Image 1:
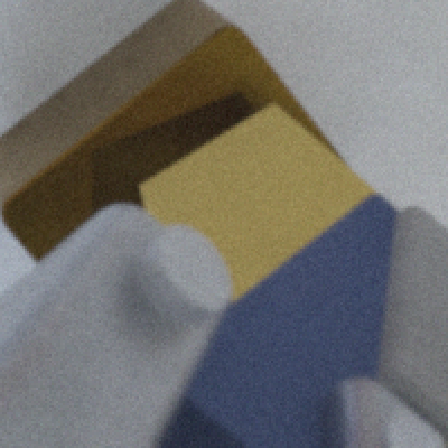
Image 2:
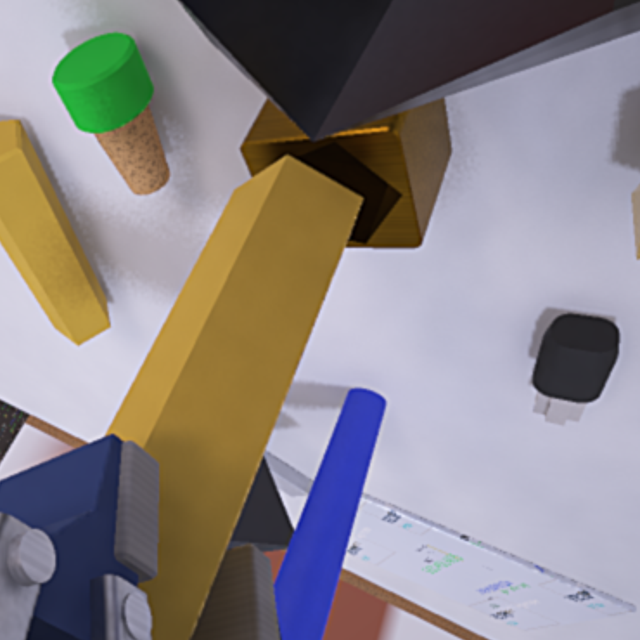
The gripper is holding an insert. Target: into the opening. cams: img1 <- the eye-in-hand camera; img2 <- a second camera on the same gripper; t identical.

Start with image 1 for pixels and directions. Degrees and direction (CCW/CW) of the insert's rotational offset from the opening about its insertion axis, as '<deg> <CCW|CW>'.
10 CCW

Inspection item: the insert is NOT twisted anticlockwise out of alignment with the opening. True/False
False
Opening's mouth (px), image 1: (201, 217)
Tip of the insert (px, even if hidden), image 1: (255, 227)
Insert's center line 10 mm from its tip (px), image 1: (276, 253)
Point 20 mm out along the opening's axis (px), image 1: (238, 269)
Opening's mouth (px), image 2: (330, 197)
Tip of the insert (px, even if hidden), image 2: (300, 205)
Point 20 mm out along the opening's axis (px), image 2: (298, 271)
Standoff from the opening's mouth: 5.2 mm
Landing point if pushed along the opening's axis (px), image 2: (308, 187)
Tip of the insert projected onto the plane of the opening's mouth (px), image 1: (245, 215)
